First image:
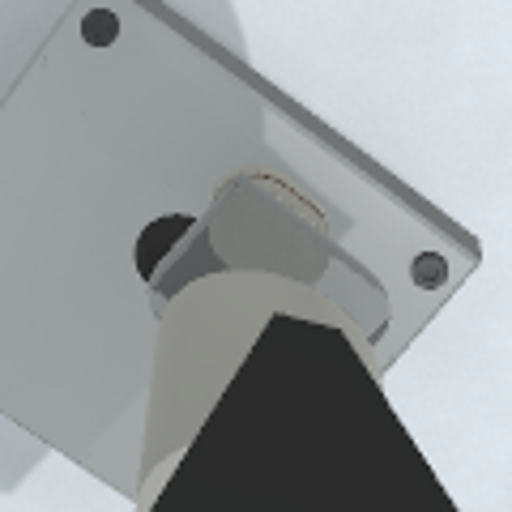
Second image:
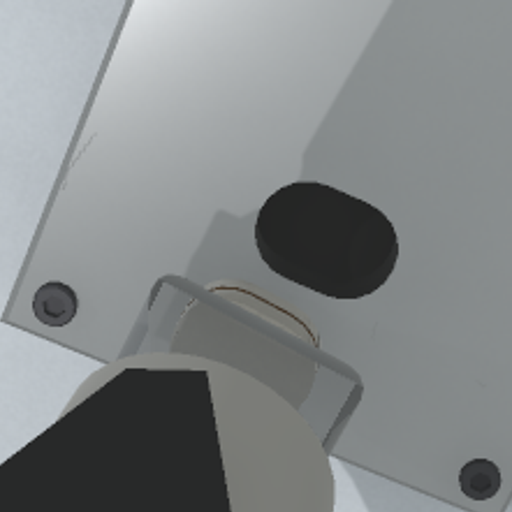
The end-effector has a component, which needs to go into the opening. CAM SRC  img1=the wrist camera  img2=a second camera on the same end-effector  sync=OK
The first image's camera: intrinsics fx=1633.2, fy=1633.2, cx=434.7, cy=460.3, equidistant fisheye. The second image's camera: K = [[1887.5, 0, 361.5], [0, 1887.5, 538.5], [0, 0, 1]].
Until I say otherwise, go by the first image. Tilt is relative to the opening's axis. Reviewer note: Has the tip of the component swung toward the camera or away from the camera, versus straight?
The tip has swung 4° toward the camera.

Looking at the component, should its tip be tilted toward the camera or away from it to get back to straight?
away

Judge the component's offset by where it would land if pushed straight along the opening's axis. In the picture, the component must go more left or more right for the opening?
More left

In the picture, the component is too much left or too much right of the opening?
Too much right

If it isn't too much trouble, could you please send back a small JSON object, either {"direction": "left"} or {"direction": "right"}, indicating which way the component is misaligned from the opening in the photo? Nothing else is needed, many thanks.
{"direction": "right"}

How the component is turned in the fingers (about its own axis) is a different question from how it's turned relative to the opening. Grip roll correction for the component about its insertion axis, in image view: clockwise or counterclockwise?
counterclockwise

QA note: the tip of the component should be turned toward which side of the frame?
Right

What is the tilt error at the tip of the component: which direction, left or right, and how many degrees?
Left, 5°

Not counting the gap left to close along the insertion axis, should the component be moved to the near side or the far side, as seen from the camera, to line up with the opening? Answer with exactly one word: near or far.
far

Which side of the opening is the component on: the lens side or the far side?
the lens side

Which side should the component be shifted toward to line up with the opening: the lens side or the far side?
the far side

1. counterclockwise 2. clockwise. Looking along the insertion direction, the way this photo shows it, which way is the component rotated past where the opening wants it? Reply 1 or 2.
2

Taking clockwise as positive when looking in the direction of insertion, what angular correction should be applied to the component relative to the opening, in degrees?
-3°
